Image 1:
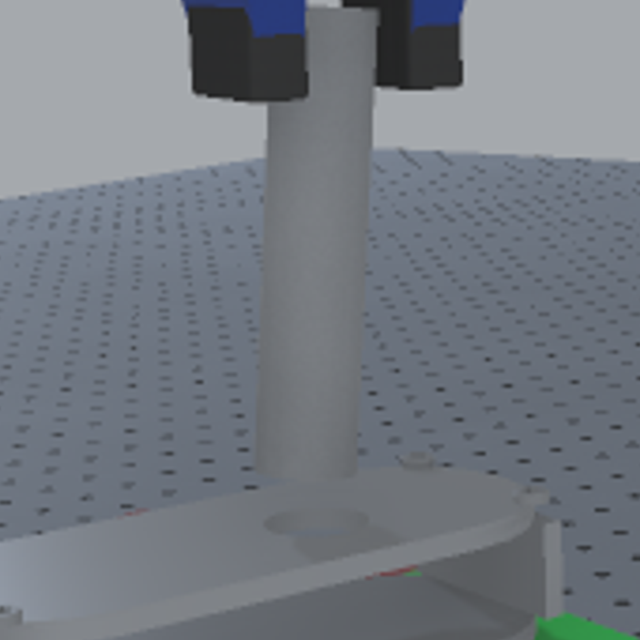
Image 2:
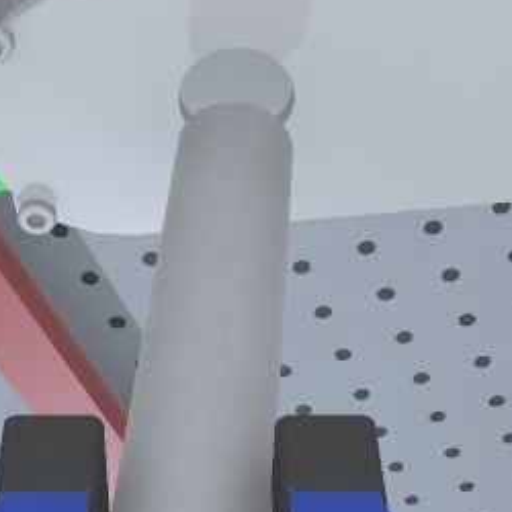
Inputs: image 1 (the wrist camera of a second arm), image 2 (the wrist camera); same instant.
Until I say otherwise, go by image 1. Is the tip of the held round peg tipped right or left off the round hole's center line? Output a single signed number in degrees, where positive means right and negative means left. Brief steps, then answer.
Tip at [305, 470]
50 mm back along its center line: [321, 94]
If it were straight, that would be at [288, 95]
The difference has a component of 33.2 px right
At about 7.72 px/mm, that's 33.2 / 7.72 = 4.3 mm
Its rear end leans asin(4.3 / 50) = 5° that way, so its tip points left
So: -5

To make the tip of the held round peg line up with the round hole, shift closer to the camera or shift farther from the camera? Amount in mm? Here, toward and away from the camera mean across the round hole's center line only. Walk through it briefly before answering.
Image 1: tip at [305, 470], round hole at [316, 521]
Image 2: tip at [235, 150], round hole at [236, 98]
Let g be the gap along the axis, d the offset away from image 1's camera, and s the offset to the right in image 1
s ≈ -1.2 mm
In image 1 it looks 6.9 mm out along the axis: 0.96 g + 0.27 d = 6.9
In image 2 it looks 6.2 mm out along the axis: 0.55 g + 0.72 d - 0.42 s = 6.2
Solving: g = 6.3 mm, d = 3.1 mm
So: Closer, 3.1 mm

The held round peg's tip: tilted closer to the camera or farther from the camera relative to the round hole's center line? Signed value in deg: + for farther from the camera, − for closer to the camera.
-3

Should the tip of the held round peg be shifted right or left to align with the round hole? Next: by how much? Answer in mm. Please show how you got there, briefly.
Tip at [305, 470], round hole at [316, 521]
Gap along the axis ≈ 6.3 mm
Pushed straight in, it lands at [307, 516]
Its miss has a component of 8.8 px left
Scale that way ≈ 7.46 px/mm
Offset = 8.8 / 7.46 = 1.2 mm
So: Right, 1.2 mm
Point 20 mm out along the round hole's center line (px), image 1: [309, 375]
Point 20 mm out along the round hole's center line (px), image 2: [242, 199]
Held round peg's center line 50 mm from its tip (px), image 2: [195, 486]
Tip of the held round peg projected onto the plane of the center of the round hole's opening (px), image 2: [233, 120]

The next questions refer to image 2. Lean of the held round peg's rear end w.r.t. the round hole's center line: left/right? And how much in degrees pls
Left, 6°

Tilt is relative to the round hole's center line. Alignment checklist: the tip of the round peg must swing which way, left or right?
left
